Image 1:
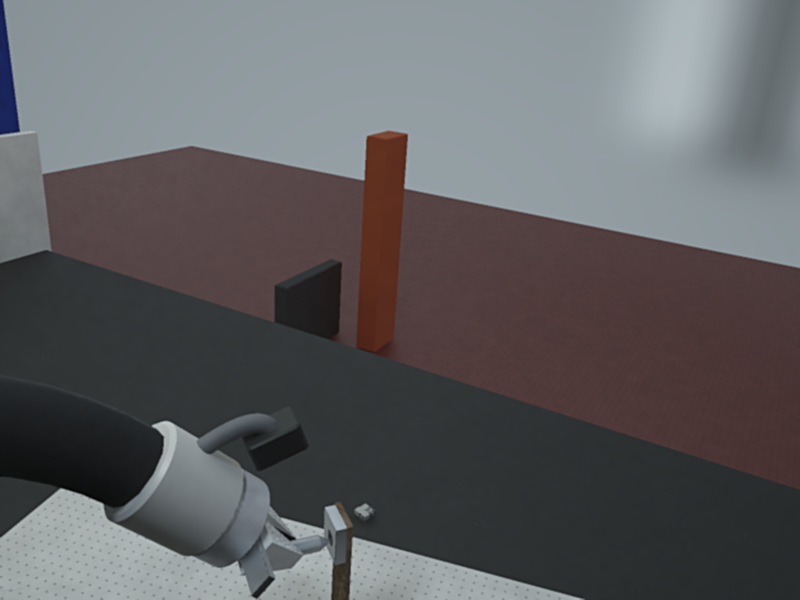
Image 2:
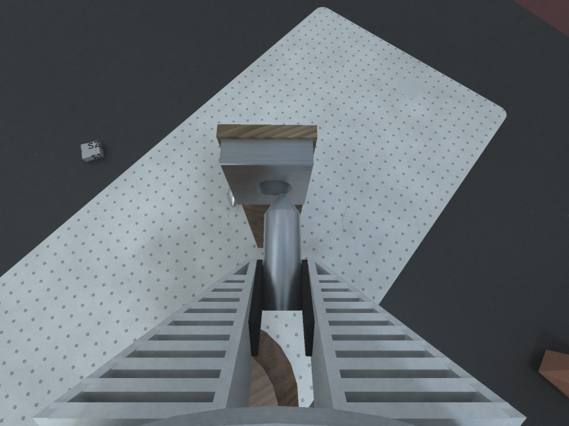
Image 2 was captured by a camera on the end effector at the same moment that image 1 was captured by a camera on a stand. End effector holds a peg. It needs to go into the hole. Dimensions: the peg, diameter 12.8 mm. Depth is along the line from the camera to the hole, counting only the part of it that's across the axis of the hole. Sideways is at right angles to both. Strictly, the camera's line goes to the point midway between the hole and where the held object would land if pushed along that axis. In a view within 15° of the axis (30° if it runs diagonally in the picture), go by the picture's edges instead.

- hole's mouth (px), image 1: [330, 537]
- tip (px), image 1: [327, 540]
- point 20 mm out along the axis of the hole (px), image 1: [306, 543]
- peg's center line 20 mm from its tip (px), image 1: [303, 546]
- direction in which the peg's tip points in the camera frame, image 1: [0.92, -0.09, 0.38]
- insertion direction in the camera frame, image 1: [0.92, -0.09, 0.38]
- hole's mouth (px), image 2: [274, 188]
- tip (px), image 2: [282, 195]
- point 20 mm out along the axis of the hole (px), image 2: [273, 241]
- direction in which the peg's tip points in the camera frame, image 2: [0.00, -0.94, 0.33]
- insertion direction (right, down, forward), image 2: [0.00, -0.94, 0.33]
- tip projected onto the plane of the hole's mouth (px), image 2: [282, 188]
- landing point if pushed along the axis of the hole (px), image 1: [331, 540]

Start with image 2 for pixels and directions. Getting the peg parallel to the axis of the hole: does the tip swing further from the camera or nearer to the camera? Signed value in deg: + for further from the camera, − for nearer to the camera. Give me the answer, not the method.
0.0

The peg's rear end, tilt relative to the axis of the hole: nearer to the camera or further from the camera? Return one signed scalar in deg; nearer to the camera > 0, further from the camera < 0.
0.0

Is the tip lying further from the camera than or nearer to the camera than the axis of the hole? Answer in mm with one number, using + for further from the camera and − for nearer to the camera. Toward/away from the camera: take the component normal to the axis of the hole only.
-0.3
